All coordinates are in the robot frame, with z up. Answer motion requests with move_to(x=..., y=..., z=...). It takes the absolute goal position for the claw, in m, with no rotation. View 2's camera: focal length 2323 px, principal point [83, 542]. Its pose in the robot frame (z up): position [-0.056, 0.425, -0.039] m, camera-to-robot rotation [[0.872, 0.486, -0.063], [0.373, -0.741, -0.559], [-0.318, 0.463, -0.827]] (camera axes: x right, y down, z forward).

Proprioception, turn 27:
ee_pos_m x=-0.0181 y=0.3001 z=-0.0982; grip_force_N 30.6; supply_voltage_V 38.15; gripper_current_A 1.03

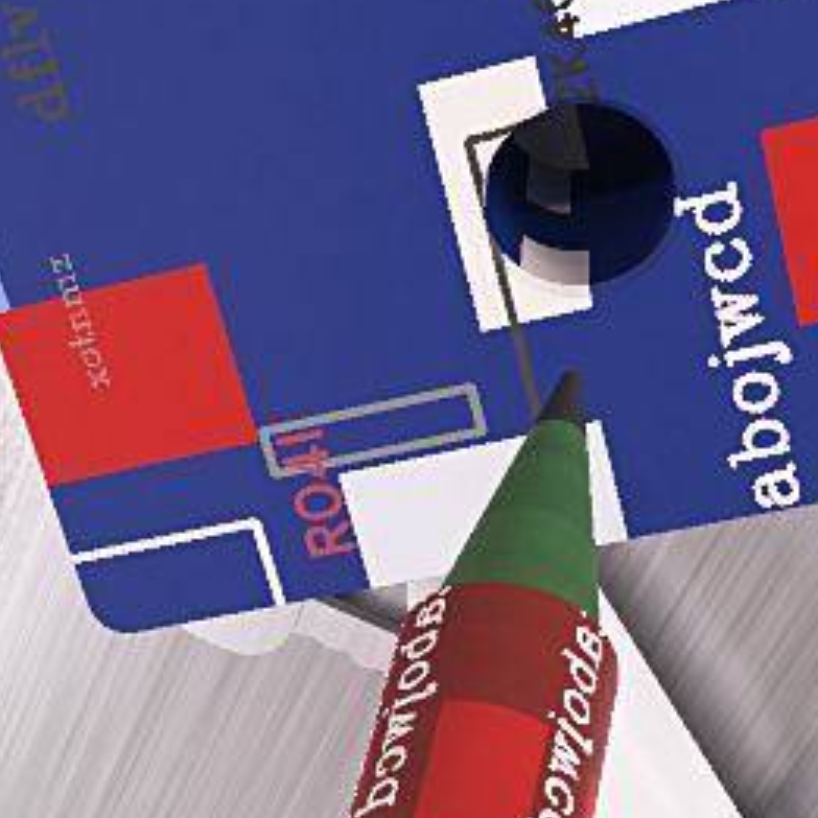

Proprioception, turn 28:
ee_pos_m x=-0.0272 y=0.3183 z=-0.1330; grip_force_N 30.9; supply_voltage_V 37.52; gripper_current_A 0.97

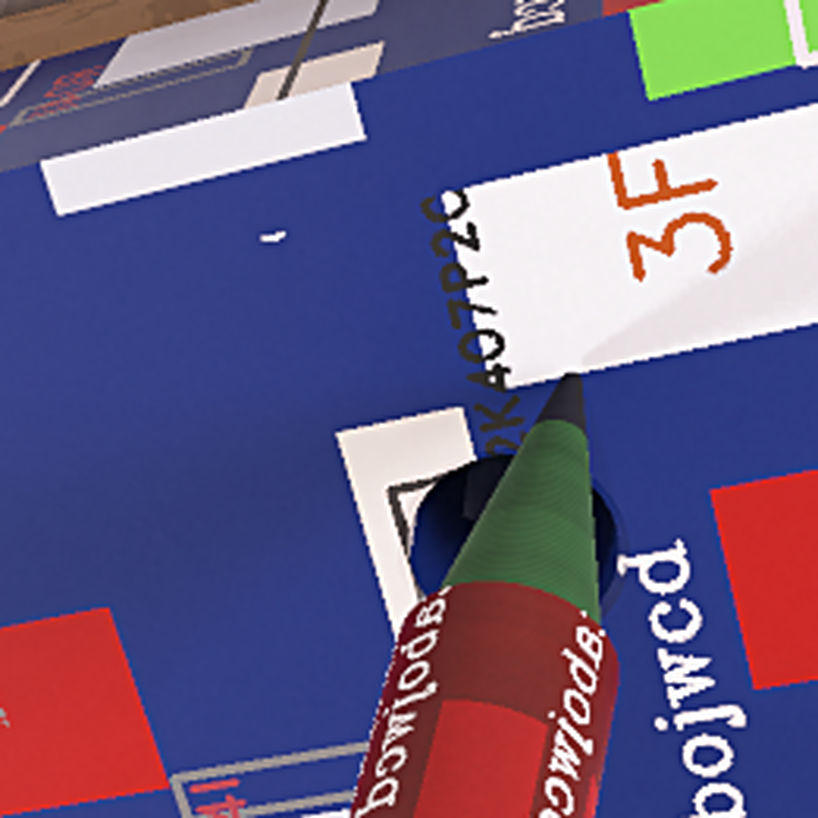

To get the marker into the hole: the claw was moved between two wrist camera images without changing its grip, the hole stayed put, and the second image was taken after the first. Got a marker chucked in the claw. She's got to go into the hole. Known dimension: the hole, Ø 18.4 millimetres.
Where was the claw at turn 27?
x=-0.0181 y=0.3001 z=-0.0982
